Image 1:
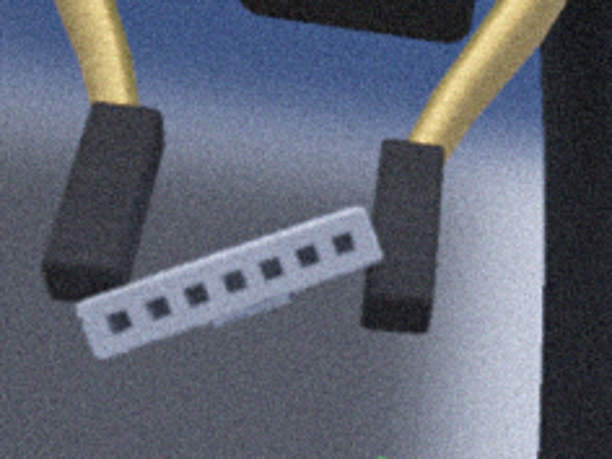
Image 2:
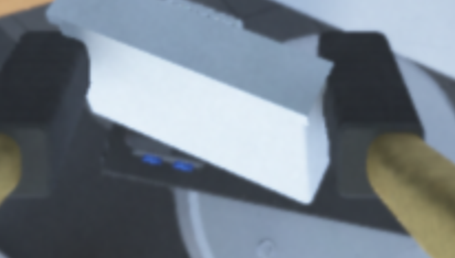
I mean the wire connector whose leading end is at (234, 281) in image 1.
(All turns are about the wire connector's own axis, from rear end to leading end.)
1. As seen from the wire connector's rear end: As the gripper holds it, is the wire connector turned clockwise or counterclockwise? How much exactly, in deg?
Clockwise, 26°
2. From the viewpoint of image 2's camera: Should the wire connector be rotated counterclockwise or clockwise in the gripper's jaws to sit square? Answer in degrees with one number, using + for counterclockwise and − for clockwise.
26
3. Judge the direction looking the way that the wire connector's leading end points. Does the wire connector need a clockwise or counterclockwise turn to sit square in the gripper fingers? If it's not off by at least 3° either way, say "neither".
Counterclockwise
